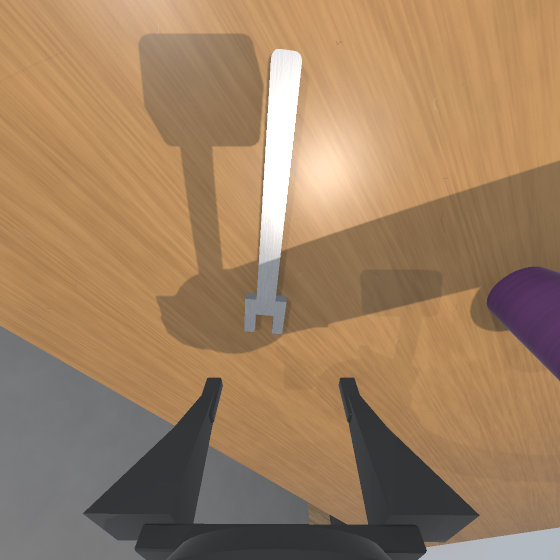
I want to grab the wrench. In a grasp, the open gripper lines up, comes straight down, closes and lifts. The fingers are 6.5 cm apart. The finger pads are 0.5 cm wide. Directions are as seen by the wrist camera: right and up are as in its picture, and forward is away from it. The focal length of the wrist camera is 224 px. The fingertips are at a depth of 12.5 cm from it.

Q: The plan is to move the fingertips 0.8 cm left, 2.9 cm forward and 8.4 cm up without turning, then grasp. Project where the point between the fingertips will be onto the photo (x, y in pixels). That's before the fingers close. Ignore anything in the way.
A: (269, 240)

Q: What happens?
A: It's held firmly, and lifts cleanly.
